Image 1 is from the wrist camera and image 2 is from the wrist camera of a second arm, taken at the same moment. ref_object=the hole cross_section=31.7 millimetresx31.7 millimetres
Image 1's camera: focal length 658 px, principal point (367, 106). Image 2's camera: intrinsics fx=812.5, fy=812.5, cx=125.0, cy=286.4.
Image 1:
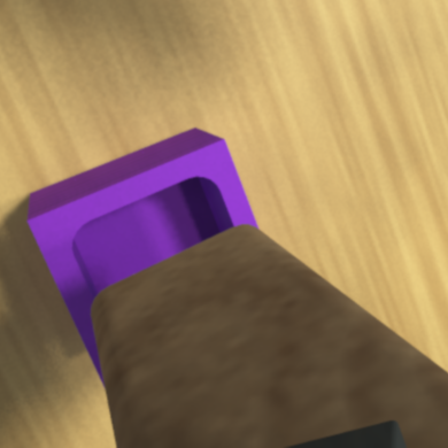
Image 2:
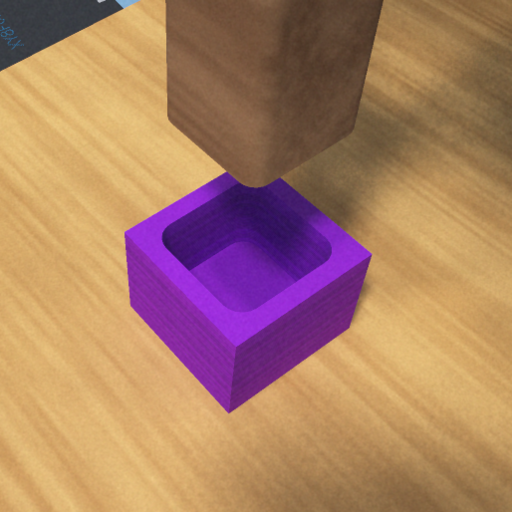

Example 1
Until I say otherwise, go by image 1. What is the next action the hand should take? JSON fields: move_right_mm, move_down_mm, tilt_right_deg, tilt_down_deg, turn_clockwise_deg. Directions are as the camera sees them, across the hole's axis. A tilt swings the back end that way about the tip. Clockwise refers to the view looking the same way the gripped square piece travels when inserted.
{"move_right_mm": 0.4, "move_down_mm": -0.6, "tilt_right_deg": 0, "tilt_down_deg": 0, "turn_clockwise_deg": 0}
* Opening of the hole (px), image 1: (168, 265)
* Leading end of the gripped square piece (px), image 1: (206, 332)
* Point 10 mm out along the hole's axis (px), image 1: (177, 278)
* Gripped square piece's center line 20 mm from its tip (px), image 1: (239, 386)
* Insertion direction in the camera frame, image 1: [-0.44, -0.05, 0.90]
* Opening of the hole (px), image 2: (245, 242)
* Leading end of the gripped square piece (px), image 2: (259, 120)
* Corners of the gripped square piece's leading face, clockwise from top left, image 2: (159, 113), (265, 55), (362, 126), (252, 194)
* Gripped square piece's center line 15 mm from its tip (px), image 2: (265, 59)
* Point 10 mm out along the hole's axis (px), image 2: (248, 215)
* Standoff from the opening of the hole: 38.2 mm
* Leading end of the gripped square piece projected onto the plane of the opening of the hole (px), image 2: (246, 240)
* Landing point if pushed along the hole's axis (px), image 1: (166, 268)
